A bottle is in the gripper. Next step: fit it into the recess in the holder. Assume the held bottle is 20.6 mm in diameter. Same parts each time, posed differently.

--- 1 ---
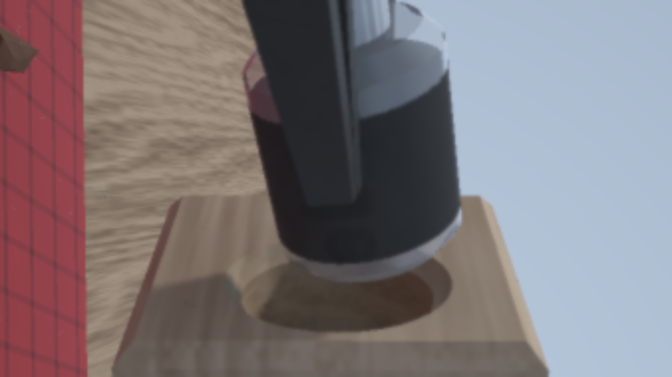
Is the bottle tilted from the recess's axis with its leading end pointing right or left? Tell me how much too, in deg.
Right, 10°
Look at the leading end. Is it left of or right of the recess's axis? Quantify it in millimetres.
Right, 3.9 mm
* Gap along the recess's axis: 4.7 mm

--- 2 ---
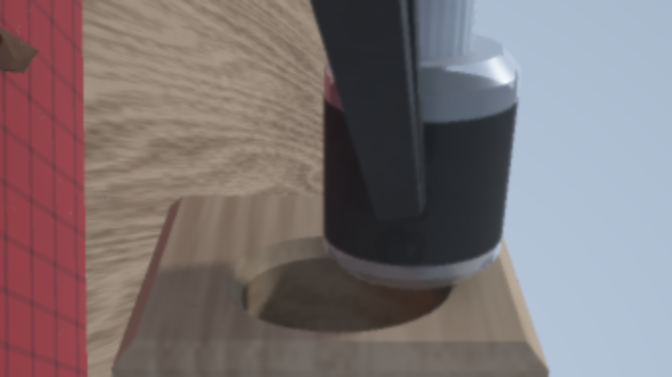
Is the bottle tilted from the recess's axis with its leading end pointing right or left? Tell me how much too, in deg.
0°
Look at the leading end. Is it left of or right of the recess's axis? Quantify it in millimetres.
Right, 8.4 mm
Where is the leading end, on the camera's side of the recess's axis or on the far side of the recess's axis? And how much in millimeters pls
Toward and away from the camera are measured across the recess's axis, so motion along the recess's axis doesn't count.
Far side, 2.9 mm
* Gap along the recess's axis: 1.6 mm

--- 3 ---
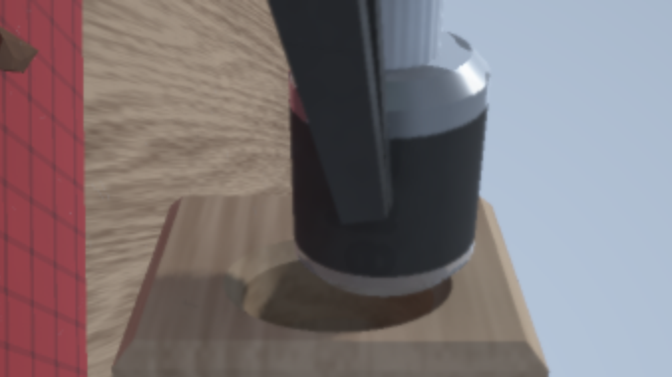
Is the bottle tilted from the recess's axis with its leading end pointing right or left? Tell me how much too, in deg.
Right, 1°
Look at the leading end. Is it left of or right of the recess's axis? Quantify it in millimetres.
Right, 5.2 mm
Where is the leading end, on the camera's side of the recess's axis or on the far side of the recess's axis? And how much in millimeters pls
Far side, 1.2 mm
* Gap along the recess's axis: 2.2 mm
